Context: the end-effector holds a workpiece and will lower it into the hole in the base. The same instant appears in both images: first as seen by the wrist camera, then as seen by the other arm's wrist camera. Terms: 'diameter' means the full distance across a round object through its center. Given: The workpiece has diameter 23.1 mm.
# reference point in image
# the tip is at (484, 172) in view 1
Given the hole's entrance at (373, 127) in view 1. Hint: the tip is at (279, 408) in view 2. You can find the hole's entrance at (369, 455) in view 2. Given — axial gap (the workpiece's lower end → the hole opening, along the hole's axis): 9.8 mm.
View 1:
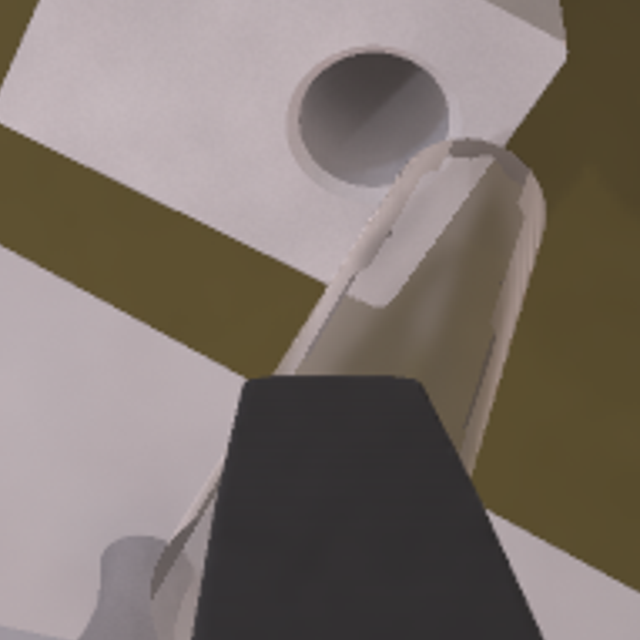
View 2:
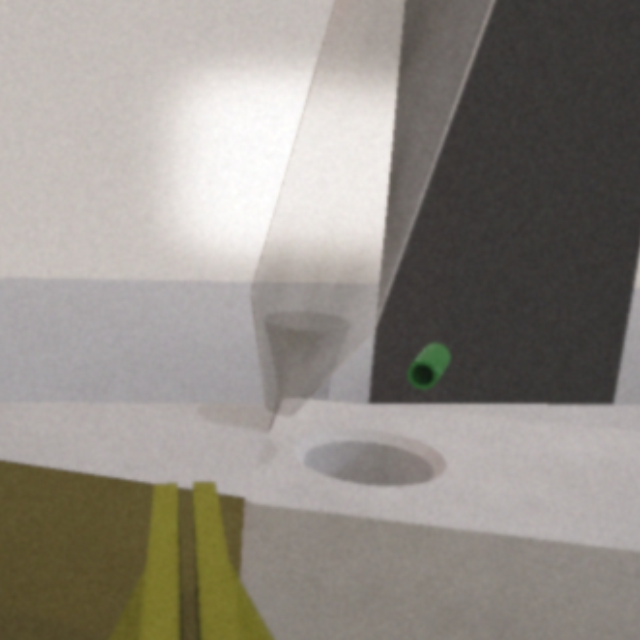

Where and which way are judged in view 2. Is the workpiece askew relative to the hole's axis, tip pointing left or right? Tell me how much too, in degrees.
left, 14 degrees
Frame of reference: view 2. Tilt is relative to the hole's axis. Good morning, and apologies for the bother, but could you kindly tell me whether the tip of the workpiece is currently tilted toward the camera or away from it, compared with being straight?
Away
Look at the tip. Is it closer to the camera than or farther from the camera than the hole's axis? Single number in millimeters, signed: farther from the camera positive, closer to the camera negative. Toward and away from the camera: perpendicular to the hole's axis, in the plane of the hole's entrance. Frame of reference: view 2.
-5.6
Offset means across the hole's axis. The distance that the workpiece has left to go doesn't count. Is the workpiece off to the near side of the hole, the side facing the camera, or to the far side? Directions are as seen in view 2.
near
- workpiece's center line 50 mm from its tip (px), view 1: (433, 285)
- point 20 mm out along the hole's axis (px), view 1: (367, 187)
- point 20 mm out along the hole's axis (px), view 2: (378, 355)
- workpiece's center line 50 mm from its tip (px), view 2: (365, 146)
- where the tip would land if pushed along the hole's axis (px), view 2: (276, 457)
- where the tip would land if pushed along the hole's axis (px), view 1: (483, 143)
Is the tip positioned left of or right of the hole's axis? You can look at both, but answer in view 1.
right
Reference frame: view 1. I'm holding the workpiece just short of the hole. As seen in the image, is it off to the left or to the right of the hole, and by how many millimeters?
To the right, 18.1 mm
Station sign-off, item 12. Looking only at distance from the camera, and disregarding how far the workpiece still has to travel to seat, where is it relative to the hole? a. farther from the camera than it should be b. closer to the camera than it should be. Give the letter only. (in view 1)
a
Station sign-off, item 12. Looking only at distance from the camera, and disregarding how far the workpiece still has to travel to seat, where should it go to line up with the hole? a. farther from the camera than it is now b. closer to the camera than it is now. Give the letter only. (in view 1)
b
